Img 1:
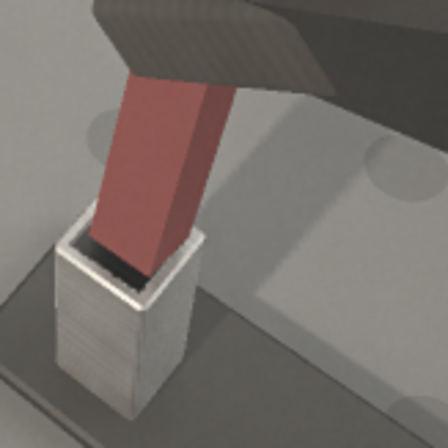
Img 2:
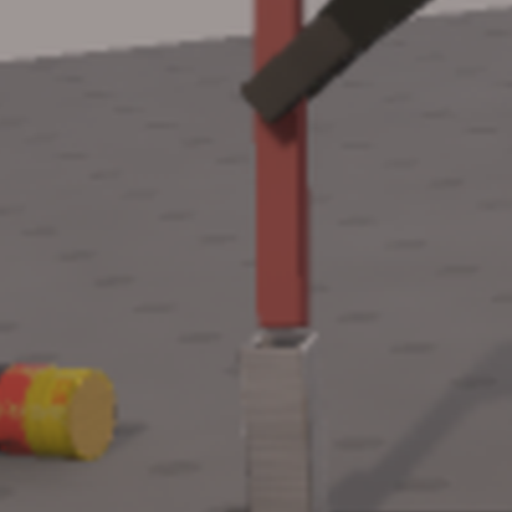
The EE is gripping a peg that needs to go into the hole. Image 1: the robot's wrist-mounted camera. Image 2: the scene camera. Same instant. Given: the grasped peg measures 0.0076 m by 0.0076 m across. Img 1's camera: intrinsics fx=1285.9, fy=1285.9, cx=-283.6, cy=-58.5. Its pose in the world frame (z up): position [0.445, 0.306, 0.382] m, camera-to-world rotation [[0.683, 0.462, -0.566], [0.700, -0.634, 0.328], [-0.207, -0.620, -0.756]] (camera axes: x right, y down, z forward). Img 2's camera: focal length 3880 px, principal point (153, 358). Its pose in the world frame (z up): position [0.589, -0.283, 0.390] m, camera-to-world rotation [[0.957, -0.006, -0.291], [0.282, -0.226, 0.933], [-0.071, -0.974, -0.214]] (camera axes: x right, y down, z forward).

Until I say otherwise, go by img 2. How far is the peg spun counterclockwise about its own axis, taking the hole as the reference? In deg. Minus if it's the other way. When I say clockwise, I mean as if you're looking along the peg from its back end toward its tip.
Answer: -1
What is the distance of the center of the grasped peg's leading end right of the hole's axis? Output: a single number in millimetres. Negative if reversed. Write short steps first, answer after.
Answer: Tip at (284, 327), hole at (278, 341)
Gap along the axis ≈ 2.5 mm
Pushed straight in, it lands at (285, 341)
Its miss has a component of 6.6 px right
Scale that way ≈ 5.66 px/mm
Offset = 6.6 / 5.66 = 1.2 mm
Answer: 1.2
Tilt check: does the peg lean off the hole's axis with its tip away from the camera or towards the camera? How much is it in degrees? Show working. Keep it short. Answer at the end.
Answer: If it were straight, the peg would be seen about 78° from end-on
It's seen about 94° from end-on
Its back end leans 94 - 78 = 16° away from the camera, so its tip points towards the camera
Answer: 16° towards
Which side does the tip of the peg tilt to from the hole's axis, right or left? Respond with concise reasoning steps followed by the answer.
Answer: Tip at (284, 327)
50 mm back along its center line: (279, 46)
If it were straight, that would be at (265, 46)
The difference has a component of 14.2 px right
At about 5.7 px/mm, that's 14.2 / 5.7 = 2.5 mm
Its back end leans asin(2.5 / 50) = 3° that way, so its tip points left
Answer: left
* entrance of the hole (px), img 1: (128, 239)
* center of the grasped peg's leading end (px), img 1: (138, 237)
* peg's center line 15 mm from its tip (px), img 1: (165, 142)
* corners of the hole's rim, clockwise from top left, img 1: (118, 190), (186, 234), (139, 291), (72, 244)
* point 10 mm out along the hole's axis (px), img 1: (132, 197)
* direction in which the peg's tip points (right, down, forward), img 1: [0.02, 0.78, 0.62]
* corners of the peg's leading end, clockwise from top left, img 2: (257, 327), (299, 325), (310, 328), (269, 329)
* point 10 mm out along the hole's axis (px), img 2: (274, 286)
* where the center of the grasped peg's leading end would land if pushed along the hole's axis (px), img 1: (137, 248)
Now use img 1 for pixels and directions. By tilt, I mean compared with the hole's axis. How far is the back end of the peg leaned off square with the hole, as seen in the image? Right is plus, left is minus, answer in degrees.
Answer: 7°
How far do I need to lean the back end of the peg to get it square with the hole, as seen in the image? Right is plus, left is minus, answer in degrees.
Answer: -7°
